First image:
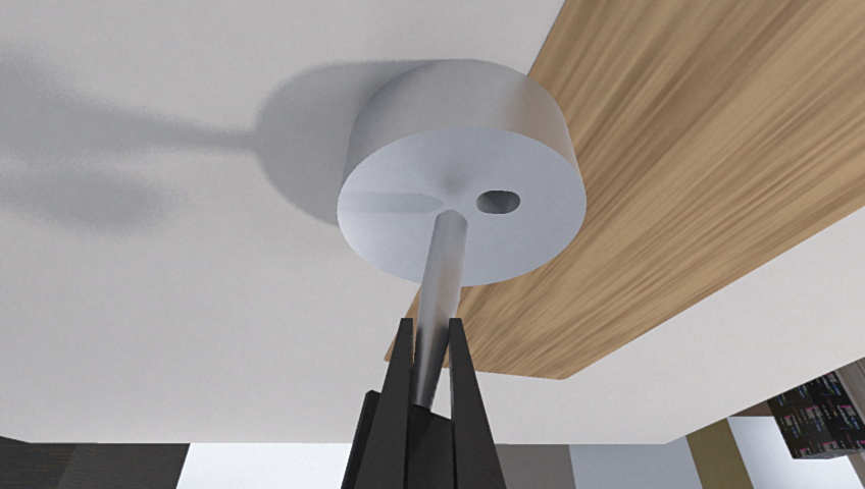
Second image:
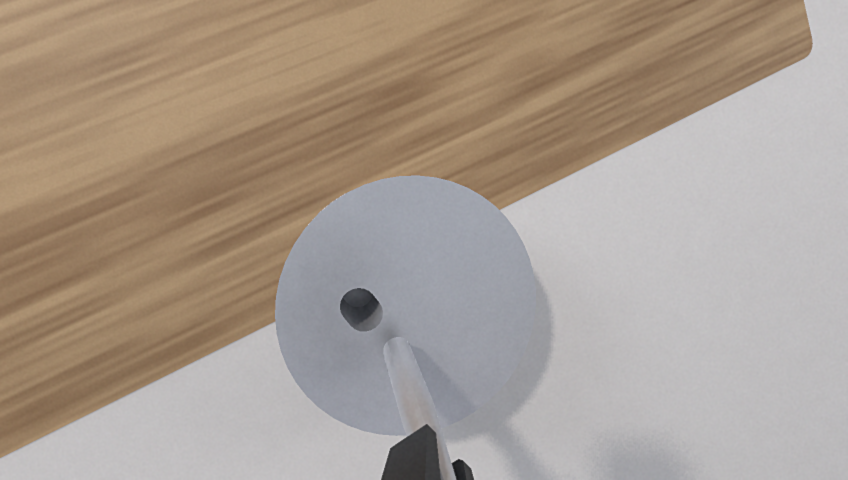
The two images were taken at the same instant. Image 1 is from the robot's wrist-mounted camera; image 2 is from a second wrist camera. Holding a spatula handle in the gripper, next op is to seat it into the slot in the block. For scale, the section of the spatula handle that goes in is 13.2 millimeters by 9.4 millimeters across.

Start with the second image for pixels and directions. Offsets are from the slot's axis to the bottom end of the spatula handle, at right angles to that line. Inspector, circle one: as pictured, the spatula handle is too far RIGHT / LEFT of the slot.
Right
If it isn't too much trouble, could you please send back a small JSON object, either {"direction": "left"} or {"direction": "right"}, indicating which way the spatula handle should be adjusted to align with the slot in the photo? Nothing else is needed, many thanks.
{"direction": "left"}
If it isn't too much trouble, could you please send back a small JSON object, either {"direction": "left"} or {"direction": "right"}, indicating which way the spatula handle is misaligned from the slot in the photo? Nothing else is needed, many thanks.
{"direction": "right"}
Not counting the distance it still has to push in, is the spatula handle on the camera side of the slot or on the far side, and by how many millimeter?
On the far side, 15.8 mm.
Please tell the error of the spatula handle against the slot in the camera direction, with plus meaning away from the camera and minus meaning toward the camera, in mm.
+15.8 mm
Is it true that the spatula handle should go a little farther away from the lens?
No
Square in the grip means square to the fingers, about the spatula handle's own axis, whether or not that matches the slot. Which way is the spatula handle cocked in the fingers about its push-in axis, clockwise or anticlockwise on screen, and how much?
clockwise, 31°
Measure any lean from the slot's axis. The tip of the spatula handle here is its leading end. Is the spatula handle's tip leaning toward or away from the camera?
It's leaning toward the camera.
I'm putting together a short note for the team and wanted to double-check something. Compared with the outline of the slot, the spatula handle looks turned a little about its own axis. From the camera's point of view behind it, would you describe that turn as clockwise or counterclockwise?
Clockwise
